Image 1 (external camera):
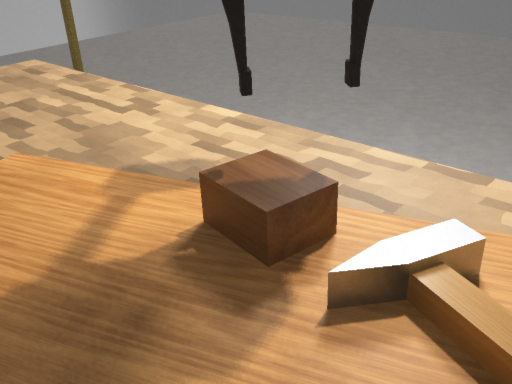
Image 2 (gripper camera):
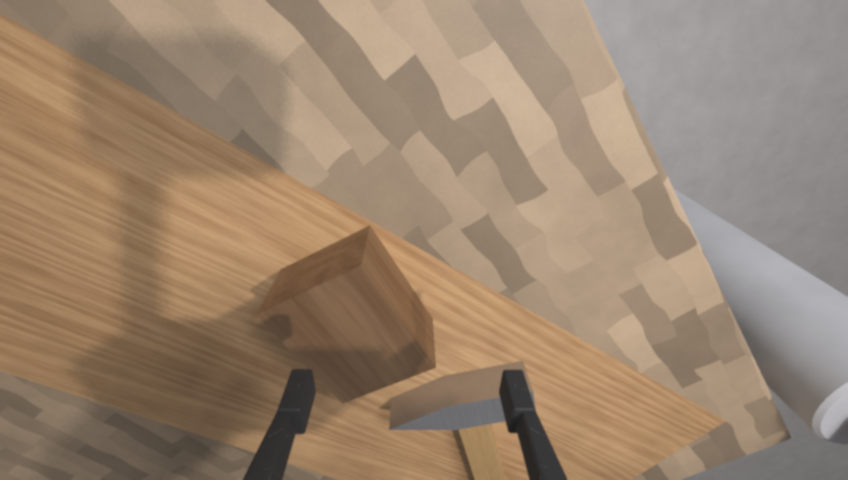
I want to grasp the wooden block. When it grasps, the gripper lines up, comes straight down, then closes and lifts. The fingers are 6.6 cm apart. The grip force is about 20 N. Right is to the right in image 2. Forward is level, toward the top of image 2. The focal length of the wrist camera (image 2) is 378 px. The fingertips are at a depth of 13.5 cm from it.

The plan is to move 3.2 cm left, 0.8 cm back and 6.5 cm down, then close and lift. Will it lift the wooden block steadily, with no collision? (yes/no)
no

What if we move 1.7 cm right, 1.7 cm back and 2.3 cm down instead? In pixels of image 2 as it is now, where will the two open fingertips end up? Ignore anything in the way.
(373, 363) and (525, 364)

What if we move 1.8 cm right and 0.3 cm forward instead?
(365, 373) and (552, 373)

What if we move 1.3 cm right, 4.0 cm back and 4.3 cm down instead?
(370, 365) and (499, 365)

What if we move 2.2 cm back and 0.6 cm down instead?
(325, 406) and (492, 406)

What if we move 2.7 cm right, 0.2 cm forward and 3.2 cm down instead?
(394, 314) and (547, 315)

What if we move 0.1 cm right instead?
(316, 380) and (502, 380)

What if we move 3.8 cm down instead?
(334, 309) and (483, 311)
